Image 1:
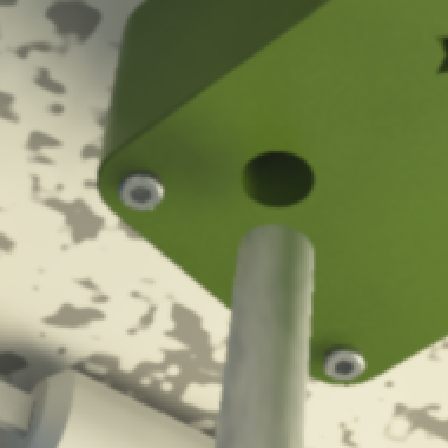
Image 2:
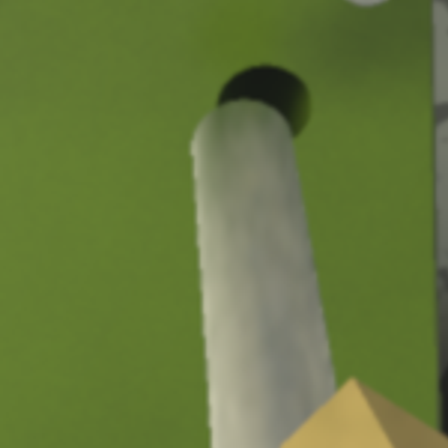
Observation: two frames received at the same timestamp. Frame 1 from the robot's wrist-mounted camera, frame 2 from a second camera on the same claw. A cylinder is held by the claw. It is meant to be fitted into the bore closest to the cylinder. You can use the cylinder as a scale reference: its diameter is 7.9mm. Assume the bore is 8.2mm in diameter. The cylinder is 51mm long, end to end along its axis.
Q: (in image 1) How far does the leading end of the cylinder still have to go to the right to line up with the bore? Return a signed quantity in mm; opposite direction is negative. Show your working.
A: Tip at (276, 253), bore at (277, 179)
Gap along the axis ≈ 8.6 mm
Pushed straight in, it lands at (276, 198)
Its miss has a component of 1.0 px to the left
Scale that way ≈ 9.06 px/mm
Offset = 1.0 / 9.06 = 0.1 mm
Answer: 0.1
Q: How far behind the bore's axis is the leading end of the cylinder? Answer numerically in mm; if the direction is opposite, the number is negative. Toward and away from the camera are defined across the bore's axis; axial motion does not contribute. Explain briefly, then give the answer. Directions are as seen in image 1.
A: Image 1: tip at (276, 253), bore at (277, 179)
Image 2: tip at (242, 144), bore at (264, 106)
Let g be the gap along the axis, d the offset away from image 1's camera, and s the offset to the right in image 1
s ≈ -0.1 mm
In image 1 it looks 7.6 mm out along the axis: 0.65 g + 0.76 d = 7.6
In image 2 it looks 2.9 mm out along the axis: 0.52 g - 0.57 d + 0.64 s = 2.9
Solving: g = 8.6 mm, d = 2.6 mm
Answer: 2.6
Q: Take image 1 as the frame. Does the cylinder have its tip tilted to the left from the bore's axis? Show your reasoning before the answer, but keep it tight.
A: Tip at (276, 253)
20 mm back along its center line: (262, 405)
If it were straight, that would be at (274, 406)
The difference has a component of 12.3 px to the left
At about 10.85 px/mm, that's 12.3 / 10.85 = 1.1 mm
Its tail end leans asin(1.1 / 20) = 3° that way, so its tip points to the right
Answer: no
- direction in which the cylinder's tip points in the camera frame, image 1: [0.09, -0.49, 0.87]
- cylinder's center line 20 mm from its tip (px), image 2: (260, 294)
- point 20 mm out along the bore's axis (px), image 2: (274, 249)
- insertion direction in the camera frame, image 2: [-0.01, -0.37, 0.93]
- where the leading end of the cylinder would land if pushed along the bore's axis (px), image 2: (240, 88)
